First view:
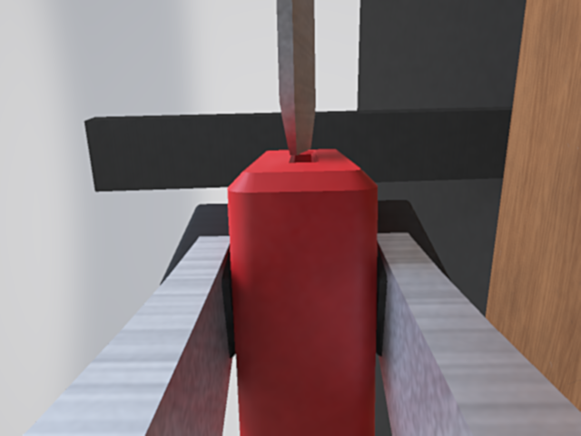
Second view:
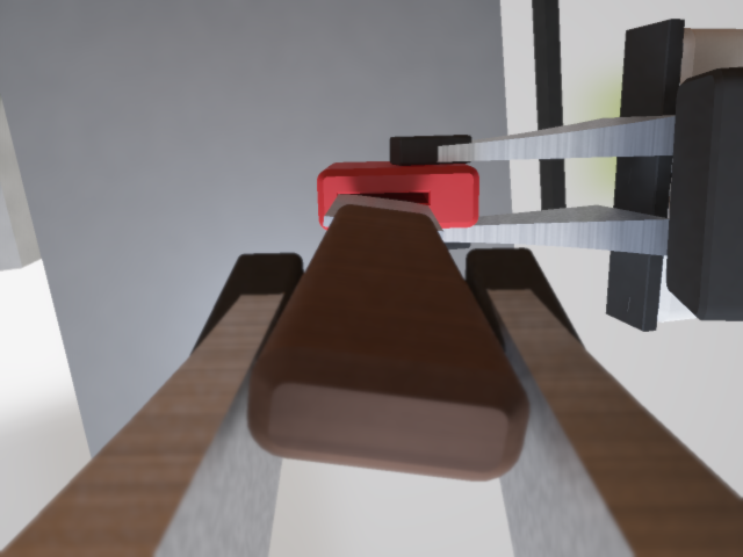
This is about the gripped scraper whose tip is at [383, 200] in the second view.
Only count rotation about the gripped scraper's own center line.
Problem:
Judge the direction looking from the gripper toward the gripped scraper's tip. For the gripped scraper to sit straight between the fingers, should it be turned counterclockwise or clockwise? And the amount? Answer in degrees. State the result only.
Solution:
Counterclockwise, 9°
